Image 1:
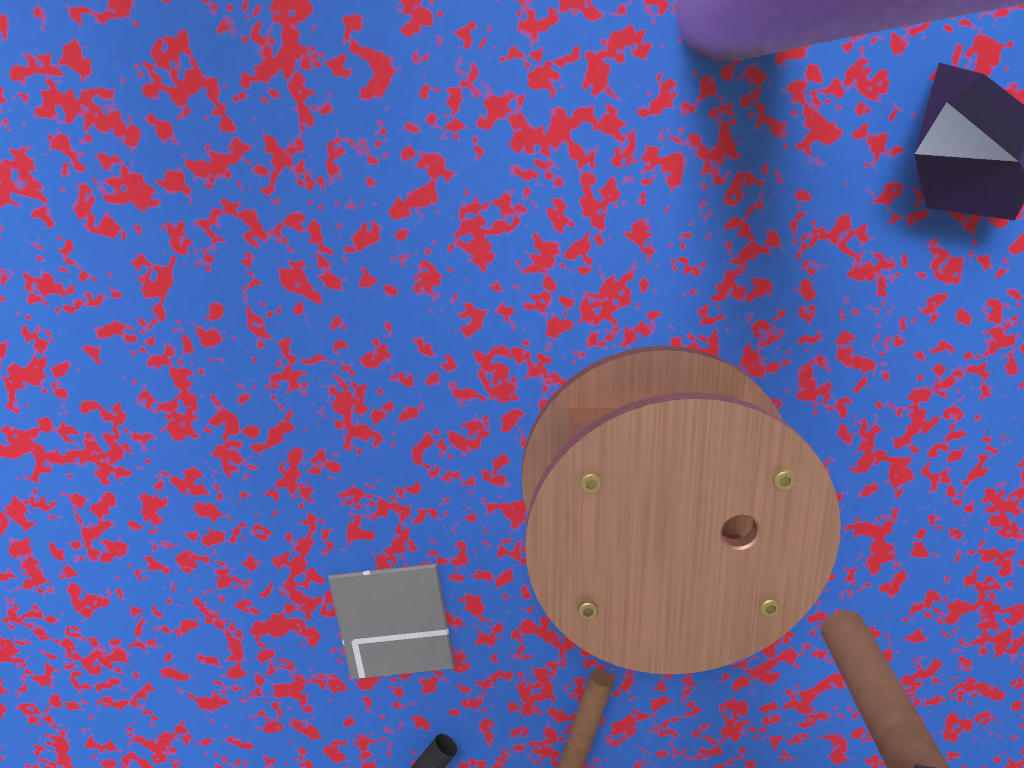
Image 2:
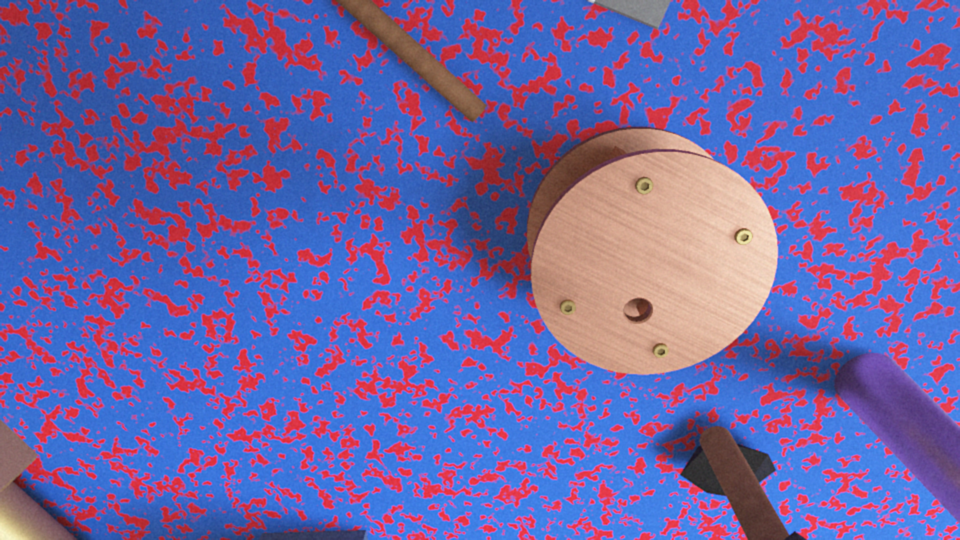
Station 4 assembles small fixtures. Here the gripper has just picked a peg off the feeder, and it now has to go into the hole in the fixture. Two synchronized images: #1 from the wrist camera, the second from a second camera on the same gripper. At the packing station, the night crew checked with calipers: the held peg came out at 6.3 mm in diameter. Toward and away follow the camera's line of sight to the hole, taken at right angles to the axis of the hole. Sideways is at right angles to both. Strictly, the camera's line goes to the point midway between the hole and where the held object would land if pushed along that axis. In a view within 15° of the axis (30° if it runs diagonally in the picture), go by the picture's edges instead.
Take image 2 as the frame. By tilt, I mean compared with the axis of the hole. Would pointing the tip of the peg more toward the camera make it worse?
No

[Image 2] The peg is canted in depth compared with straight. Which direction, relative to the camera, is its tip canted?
Away from the camera

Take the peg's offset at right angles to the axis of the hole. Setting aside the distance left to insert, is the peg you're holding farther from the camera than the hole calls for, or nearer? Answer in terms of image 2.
Farther
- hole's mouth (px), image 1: [740, 532]
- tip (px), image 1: [842, 628]
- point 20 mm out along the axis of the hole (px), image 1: [770, 590]
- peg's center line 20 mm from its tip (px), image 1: [897, 729]
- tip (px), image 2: [715, 439]
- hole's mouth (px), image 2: [637, 310]
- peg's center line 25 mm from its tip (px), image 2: [765, 533]
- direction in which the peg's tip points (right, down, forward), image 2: [0.03, -0.36, 0.93]
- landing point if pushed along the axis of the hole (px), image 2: [662, 332]
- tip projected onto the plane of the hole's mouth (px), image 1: [756, 489]

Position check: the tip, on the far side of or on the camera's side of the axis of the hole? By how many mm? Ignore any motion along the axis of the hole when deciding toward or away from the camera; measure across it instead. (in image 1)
camera's side, 6.9 mm

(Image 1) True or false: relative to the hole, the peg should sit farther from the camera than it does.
True

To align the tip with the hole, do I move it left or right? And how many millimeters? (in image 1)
left, 6.9 mm

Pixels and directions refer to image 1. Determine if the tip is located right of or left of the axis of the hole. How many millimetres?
right, 6.9 mm
